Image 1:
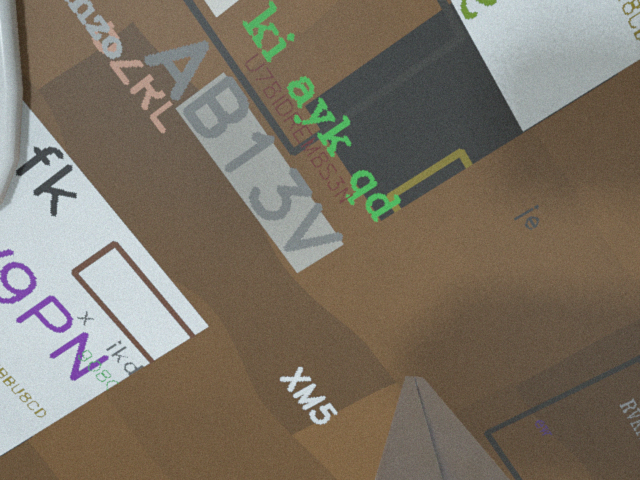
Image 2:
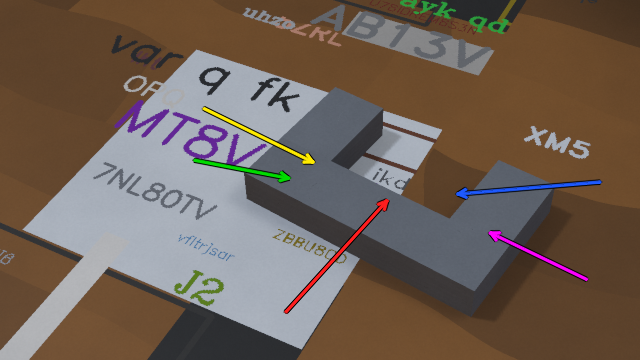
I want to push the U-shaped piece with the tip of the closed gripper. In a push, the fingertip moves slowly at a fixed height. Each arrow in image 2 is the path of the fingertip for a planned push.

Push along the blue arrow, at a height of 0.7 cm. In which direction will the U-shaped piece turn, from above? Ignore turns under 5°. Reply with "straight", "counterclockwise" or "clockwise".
clockwise
